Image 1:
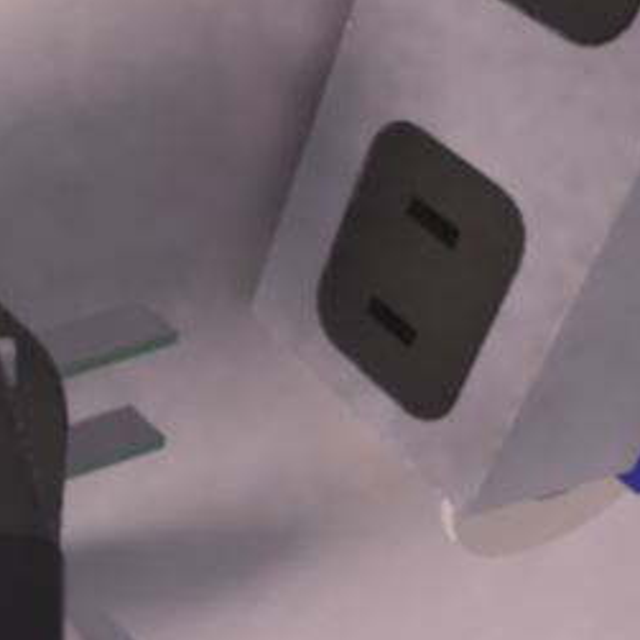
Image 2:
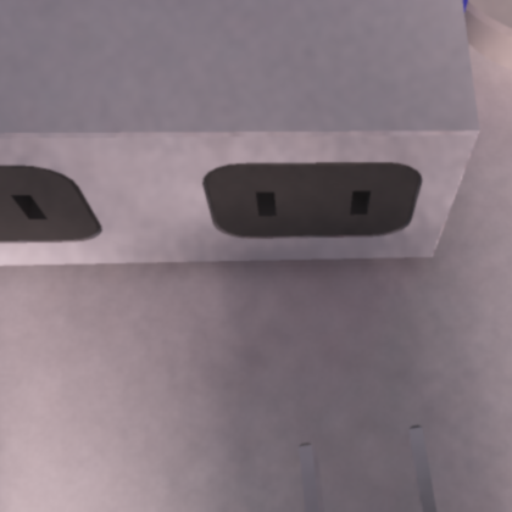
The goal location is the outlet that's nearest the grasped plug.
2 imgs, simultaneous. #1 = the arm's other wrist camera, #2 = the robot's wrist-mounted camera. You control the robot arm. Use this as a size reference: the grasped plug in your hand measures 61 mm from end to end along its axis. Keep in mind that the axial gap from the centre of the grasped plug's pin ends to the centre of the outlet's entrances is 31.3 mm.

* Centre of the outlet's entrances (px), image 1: (411, 273)
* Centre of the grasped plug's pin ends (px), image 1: (155, 374)
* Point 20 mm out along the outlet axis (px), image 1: (255, 307)
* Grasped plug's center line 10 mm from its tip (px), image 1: (69, 401)
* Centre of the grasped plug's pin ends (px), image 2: (361, 438)
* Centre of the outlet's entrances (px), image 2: (313, 203)
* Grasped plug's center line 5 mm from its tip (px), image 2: (367, 482)
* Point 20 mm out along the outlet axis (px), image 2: (316, 347)
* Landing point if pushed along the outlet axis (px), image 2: (351, 200)
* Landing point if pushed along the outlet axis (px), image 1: (401, 317)

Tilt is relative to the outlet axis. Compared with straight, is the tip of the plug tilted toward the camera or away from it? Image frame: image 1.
The tip is tilted 3° toward the camera.

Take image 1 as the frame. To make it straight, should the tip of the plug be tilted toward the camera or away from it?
The tip should be tilted 3° away from the camera.

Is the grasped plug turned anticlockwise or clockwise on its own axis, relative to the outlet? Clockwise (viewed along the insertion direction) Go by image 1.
Anticlockwise

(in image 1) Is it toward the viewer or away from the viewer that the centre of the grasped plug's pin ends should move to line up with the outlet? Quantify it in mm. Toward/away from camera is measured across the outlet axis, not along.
2.9 mm toward

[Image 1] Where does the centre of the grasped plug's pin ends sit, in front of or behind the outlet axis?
Behind

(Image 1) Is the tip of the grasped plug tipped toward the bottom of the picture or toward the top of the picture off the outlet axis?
Up

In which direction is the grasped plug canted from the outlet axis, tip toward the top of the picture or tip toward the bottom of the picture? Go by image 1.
Up

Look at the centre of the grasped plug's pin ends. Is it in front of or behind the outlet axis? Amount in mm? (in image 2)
0.7 mm in front

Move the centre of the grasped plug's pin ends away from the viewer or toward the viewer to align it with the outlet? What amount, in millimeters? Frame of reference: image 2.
0.7 mm away

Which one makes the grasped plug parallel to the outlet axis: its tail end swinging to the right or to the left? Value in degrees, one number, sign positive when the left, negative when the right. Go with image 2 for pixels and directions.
5
